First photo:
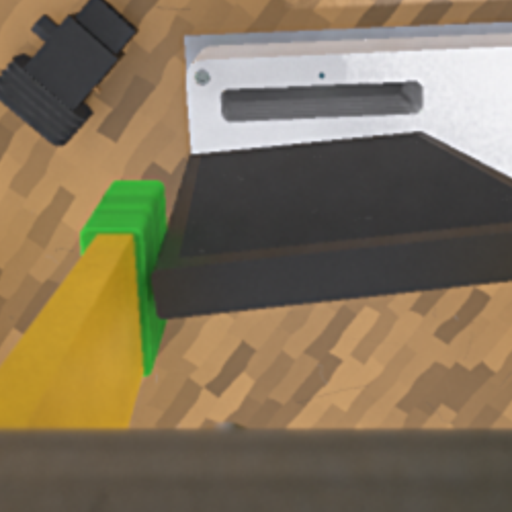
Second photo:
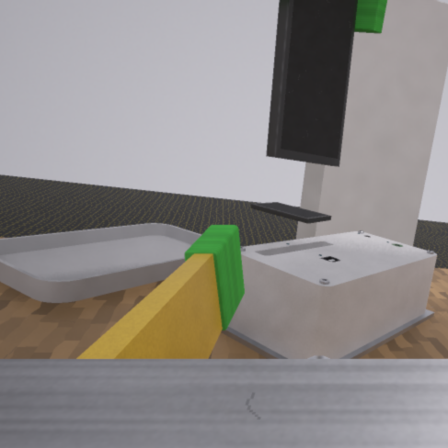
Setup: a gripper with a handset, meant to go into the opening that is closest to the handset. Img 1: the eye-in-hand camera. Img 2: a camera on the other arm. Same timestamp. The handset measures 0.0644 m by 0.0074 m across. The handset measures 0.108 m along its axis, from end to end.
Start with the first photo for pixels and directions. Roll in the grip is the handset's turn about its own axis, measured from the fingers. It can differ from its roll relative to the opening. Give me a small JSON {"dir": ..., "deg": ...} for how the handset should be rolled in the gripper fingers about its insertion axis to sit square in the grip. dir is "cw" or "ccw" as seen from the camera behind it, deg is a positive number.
{"dir": "cw", "deg": 5}
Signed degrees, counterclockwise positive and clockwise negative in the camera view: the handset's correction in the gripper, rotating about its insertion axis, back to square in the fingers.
-5°
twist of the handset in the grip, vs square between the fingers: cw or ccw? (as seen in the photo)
ccw
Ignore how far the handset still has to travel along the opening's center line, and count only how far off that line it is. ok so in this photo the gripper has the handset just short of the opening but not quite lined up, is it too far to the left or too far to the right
too far to the left
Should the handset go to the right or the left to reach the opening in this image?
The right
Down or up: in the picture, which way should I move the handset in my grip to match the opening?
up
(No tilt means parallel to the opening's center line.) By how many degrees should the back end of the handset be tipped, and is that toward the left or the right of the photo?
2°, toward the left.
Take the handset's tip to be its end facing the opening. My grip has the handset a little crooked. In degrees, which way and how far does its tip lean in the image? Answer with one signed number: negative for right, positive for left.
2°
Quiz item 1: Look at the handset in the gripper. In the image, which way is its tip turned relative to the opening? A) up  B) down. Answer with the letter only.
B
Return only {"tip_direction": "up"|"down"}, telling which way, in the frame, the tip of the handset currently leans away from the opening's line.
{"tip_direction": "down"}
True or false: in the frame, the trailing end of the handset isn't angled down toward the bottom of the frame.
True
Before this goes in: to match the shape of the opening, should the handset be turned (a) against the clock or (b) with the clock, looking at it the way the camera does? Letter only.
b
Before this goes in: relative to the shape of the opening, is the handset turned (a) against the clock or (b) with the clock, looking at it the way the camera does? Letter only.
a
